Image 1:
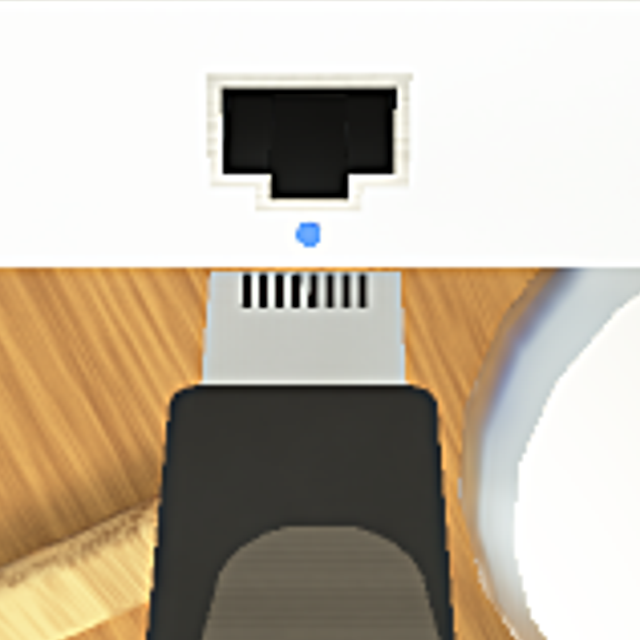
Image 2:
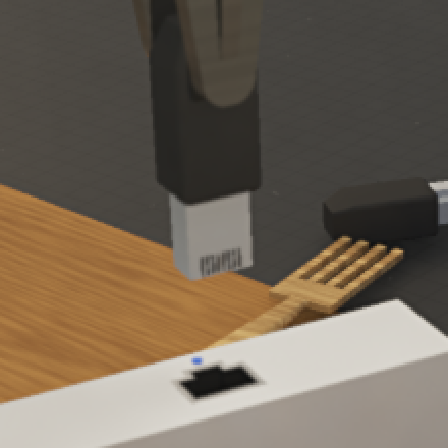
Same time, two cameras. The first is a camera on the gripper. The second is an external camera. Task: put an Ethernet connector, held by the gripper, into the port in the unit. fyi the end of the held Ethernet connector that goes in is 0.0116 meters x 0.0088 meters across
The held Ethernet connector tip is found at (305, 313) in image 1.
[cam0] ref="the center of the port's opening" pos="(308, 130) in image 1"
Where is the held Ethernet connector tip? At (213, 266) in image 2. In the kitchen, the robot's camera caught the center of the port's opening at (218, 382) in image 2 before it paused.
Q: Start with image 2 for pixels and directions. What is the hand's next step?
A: It's lined up and straight, so push it straight in.
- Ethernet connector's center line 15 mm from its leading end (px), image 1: (303, 469)
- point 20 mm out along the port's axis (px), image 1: (307, 292)
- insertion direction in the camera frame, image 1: [0.00, -0.51, 0.86]
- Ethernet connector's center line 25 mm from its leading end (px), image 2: (206, 130)
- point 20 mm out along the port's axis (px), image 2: (212, 279)
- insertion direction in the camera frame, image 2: [0.06, 0.93, 0.37]
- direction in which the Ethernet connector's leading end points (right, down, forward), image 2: [0.06, 0.93, 0.37]
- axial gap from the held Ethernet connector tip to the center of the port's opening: 22.4 mm
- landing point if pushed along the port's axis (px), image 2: (219, 382)
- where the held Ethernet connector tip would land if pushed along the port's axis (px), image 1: (306, 130)
